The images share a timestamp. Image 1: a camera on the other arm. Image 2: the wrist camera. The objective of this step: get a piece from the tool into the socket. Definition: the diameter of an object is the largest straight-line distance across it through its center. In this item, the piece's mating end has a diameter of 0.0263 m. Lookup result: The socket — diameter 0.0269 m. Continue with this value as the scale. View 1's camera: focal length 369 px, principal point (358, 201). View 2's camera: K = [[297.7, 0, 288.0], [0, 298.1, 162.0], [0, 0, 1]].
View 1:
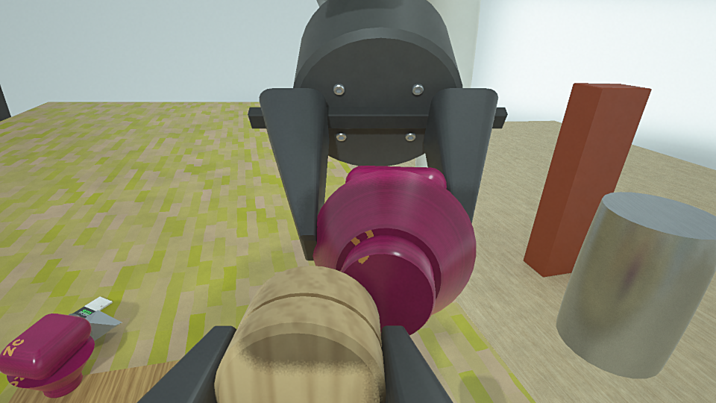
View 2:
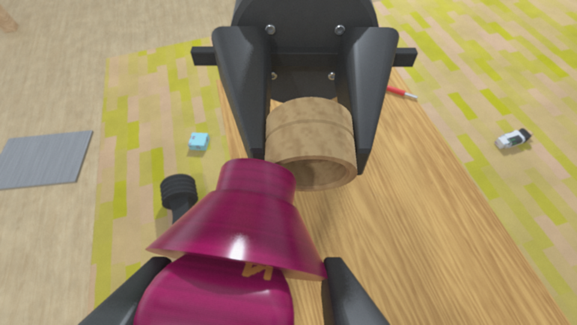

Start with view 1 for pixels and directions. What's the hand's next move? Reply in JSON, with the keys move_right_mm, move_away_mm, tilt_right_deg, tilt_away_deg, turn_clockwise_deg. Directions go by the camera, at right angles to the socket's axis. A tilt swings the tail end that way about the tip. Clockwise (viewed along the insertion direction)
{"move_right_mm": -18.0, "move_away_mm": 7.5, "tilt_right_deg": -8, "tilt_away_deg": -1, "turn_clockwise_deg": 0}
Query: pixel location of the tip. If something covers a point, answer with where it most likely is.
(384, 298)
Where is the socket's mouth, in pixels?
(313, 325)
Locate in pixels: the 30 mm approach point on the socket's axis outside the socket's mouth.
(323, 270)
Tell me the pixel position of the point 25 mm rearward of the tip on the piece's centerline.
(390, 258)
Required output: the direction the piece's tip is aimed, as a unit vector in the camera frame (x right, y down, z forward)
[-0.15, 0.27, -0.95]
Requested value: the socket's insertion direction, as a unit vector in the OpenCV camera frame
[0.00, 0.30, -0.95]
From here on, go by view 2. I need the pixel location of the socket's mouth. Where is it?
(310, 176)
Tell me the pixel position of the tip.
(259, 173)
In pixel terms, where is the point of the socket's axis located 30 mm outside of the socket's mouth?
(313, 260)
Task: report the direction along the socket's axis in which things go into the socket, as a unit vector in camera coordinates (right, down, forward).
[0.00, -0.91, 0.43]
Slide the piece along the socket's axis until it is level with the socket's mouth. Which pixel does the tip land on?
(259, 168)
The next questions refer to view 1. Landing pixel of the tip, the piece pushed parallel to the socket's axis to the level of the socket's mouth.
(384, 302)
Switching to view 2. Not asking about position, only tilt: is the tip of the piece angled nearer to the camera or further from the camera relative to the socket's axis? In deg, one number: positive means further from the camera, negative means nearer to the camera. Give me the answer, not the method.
-1.5
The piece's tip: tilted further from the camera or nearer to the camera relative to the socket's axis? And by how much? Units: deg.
1.5° nearer
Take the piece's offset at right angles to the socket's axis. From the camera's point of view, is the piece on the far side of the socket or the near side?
The near side
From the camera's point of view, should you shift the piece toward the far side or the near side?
The far side
